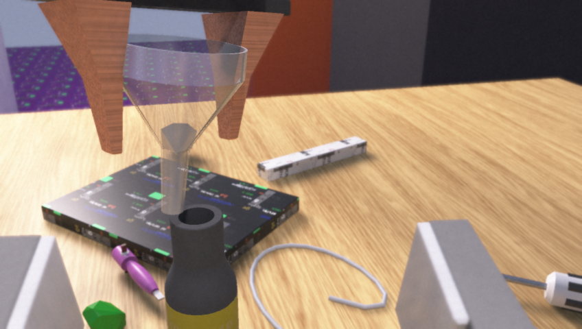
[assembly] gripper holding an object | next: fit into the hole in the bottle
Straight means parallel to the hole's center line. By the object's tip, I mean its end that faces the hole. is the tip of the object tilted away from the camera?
no
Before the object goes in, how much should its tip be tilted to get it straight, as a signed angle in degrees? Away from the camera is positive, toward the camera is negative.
+3.9°
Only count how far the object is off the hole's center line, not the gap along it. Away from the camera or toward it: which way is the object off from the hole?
toward
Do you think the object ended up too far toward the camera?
Yes
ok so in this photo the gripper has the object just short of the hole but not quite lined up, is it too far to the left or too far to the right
too far to the left
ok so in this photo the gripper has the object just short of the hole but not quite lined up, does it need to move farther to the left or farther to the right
farther to the right
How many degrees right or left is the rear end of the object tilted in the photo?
7.0° right.
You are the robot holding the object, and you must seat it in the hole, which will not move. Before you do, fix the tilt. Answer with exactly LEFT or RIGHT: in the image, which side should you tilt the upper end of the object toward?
LEFT
